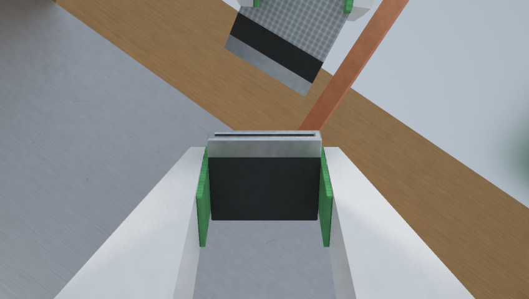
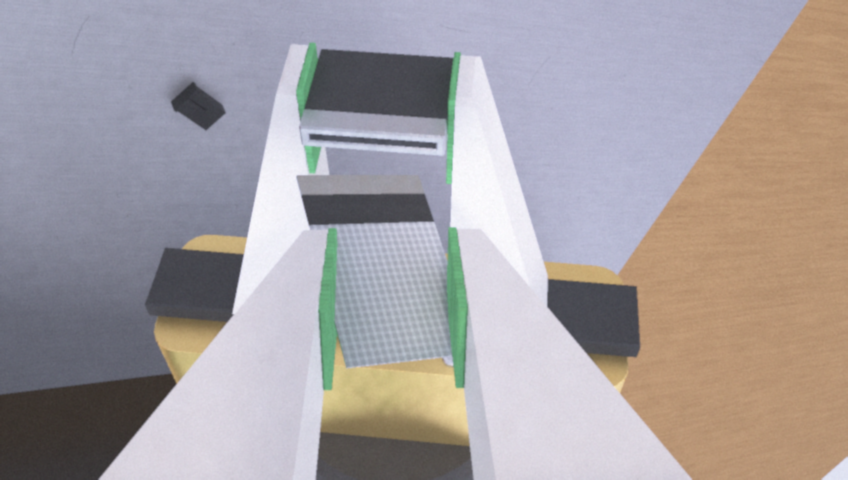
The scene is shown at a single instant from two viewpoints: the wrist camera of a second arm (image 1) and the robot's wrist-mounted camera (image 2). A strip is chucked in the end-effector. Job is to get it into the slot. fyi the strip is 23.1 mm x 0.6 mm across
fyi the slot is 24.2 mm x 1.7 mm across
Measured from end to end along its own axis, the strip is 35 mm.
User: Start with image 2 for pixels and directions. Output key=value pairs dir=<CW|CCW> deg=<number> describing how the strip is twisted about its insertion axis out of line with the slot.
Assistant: dir=CW deg=22
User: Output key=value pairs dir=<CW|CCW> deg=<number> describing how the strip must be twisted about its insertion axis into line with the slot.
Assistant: dir=CCW deg=22
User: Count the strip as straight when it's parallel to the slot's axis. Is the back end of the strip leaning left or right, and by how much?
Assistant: Right, 24°
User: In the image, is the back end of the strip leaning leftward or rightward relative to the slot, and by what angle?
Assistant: Rightward, 24°
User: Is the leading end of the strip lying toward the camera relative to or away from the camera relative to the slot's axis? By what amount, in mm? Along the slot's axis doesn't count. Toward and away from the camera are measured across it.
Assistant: toward, 5.3 mm
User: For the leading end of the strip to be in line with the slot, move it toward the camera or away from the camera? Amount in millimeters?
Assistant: away, 5.3 mm
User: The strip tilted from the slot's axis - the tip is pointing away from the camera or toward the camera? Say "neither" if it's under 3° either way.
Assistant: toward
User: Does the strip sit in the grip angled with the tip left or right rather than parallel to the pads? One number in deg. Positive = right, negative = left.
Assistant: -15
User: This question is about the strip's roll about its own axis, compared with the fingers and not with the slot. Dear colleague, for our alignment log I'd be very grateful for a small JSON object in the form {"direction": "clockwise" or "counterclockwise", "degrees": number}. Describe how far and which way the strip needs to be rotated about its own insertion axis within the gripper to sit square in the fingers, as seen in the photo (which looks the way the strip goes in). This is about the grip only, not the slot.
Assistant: {"direction": "counterclockwise", "degrees": 22}
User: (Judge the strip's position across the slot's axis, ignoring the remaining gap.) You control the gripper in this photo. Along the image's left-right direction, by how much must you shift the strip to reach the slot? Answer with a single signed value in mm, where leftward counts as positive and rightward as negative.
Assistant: -1.0 mm
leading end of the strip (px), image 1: [264, 71]
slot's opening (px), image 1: [264, 134]
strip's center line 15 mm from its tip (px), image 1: [289, 18]
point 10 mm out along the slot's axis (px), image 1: [264, 95]
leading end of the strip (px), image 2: [359, 175]
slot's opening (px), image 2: [371, 142]
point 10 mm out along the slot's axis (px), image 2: [364, 180]
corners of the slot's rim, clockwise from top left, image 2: [308, 134], [435, 143], [435, 150], [309, 140]
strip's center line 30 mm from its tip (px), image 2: [405, 329]
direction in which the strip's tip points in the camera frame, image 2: [-0.28, -0.84, 0.46]
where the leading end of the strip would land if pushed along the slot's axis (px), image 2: [370, 121]
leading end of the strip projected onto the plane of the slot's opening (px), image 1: [264, 125]
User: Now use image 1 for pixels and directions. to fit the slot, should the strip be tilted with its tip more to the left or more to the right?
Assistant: right
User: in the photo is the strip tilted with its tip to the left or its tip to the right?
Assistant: left
